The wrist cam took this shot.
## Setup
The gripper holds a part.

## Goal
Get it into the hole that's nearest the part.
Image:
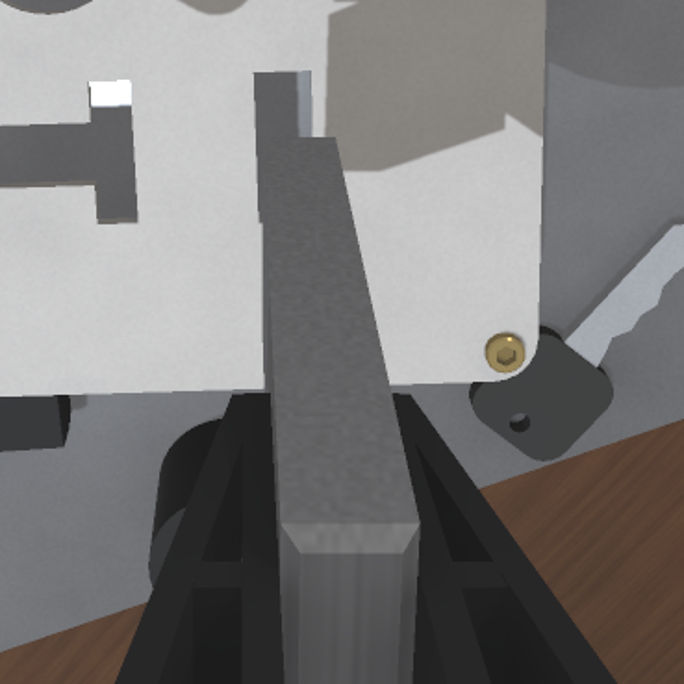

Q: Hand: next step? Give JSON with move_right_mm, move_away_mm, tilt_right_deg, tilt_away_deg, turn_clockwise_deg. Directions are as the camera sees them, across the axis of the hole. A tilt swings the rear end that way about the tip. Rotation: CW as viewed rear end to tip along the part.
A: {"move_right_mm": -0.6, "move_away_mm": 2.4, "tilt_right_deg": 0, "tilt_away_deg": -3, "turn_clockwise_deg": -2}
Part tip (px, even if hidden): x=297, y=226
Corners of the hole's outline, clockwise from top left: x=253, y=72, x=311, y=70, x=314, y=221, x=258, y=223
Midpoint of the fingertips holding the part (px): x=320, y=434
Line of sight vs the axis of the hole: 19°
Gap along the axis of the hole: 37.4 mm
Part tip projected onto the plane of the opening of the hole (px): x=286, y=132
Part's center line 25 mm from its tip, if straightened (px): x=308, y=324
